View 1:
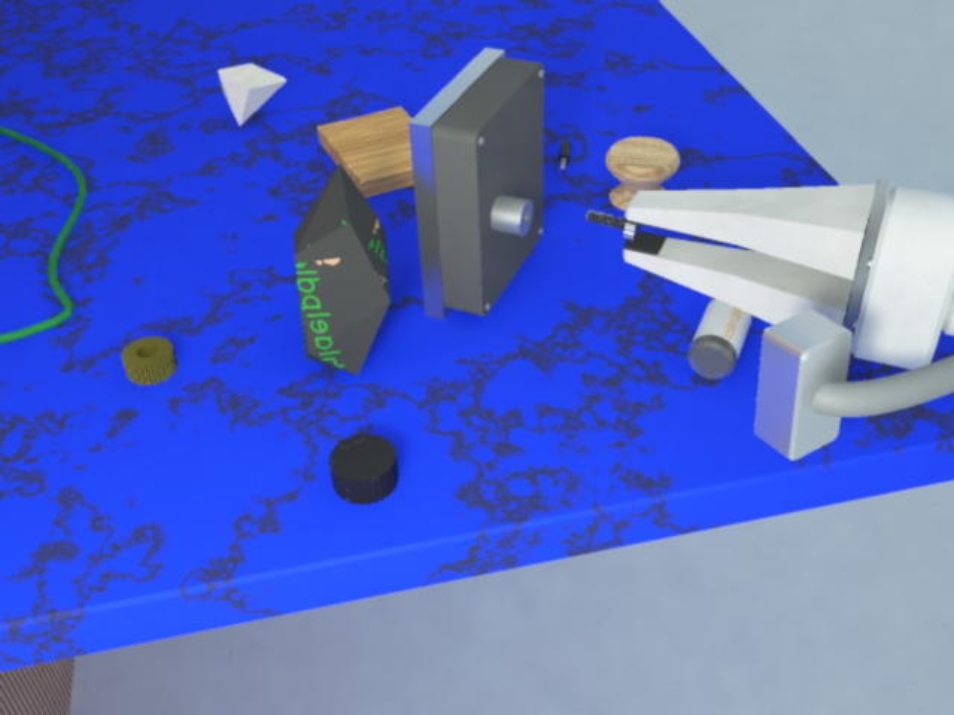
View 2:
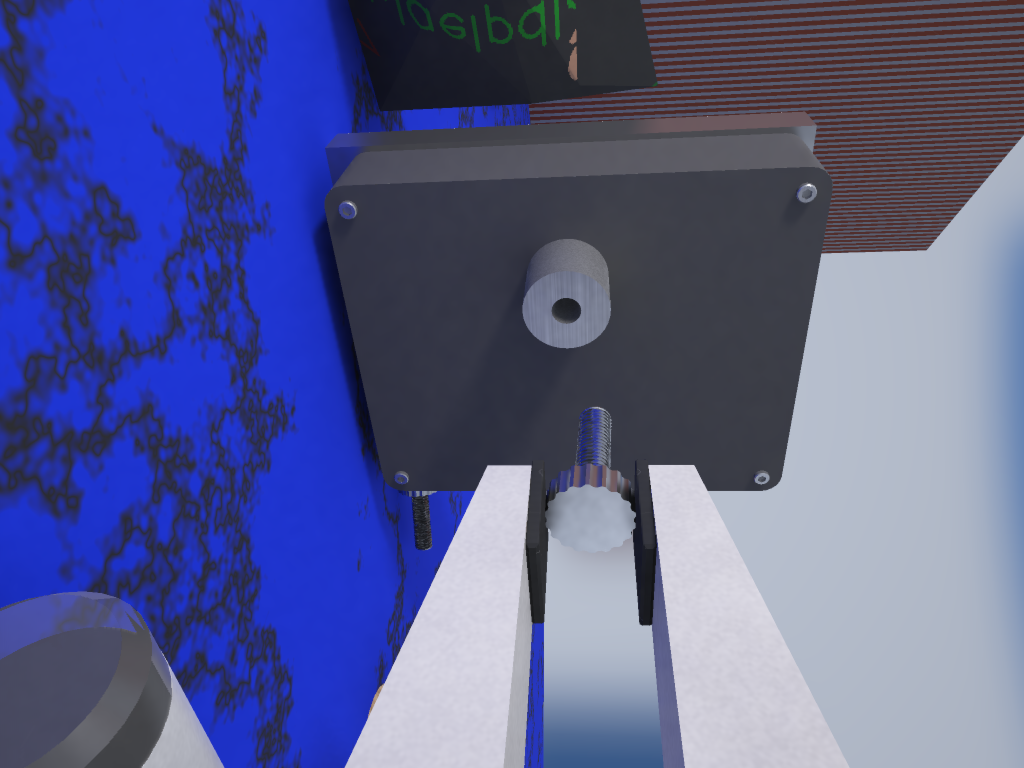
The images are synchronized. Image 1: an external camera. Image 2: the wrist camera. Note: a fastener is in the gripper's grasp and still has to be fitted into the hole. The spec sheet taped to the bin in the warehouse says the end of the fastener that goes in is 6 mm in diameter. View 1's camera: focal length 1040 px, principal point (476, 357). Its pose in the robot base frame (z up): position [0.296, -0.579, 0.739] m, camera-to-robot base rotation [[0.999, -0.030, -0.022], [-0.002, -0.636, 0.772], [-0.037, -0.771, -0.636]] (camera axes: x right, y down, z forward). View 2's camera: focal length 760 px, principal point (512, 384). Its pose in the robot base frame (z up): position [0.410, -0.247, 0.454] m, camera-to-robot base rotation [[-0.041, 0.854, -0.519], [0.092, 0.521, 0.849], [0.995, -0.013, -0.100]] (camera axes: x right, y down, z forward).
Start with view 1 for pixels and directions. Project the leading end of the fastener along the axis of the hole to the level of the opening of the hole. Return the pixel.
(529, 204)
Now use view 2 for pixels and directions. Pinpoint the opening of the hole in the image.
(566, 310)
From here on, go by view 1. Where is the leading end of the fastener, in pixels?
(588, 215)
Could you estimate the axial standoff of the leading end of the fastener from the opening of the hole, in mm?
31.9
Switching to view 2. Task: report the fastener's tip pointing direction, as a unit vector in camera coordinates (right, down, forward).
[0.12, -0.55, 0.83]
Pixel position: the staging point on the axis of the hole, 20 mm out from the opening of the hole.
(564, 361)
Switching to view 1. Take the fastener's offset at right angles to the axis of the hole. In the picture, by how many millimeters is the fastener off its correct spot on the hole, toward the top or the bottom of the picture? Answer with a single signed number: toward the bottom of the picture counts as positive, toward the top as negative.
-7.5 mm
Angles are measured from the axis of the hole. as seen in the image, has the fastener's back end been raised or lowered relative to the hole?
it's been lowered.
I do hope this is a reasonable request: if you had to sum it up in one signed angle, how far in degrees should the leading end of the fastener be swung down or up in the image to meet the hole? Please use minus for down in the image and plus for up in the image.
-3.0°
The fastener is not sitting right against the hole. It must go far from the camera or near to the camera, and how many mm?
Near to the camera, by 1.0 mm.
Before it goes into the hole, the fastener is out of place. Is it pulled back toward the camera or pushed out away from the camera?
Pushed out
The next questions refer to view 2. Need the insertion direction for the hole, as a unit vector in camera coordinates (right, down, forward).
[0.07, -0.57, 0.82]
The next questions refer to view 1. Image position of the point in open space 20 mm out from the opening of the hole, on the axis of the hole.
(562, 225)
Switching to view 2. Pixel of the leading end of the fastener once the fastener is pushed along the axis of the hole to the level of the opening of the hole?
(593, 330)
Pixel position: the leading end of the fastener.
(595, 418)
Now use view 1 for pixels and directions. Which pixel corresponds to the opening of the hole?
(526, 218)
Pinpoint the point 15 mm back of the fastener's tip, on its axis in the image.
(615, 222)
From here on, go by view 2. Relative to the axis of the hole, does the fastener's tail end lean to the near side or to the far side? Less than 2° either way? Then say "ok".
ok
